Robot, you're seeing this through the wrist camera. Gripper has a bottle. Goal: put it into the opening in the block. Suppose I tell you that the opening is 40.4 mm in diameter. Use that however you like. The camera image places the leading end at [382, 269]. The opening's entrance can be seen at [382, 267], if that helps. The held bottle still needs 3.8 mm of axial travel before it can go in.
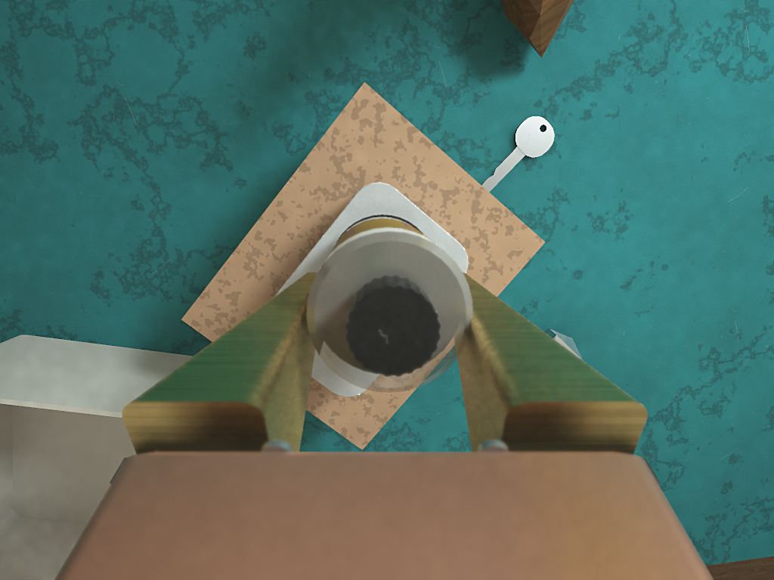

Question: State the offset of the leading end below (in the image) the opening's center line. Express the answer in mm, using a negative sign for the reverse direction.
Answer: 0
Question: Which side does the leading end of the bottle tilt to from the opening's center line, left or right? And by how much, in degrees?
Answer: 0°
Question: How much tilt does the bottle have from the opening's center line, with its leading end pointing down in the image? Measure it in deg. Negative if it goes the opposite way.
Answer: 0
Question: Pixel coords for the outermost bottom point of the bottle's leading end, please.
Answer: [382, 314]
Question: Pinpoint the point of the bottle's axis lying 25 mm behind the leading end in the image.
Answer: [384, 281]
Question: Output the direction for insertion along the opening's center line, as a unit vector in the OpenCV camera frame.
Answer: [-0.04, -0.20, 0.98]
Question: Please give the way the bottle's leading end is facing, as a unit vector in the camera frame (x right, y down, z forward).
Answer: [-0.04, -0.20, 0.98]
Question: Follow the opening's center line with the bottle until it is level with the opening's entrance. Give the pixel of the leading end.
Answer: [381, 267]
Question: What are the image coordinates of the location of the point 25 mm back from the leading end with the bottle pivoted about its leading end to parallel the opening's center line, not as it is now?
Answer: [384, 281]
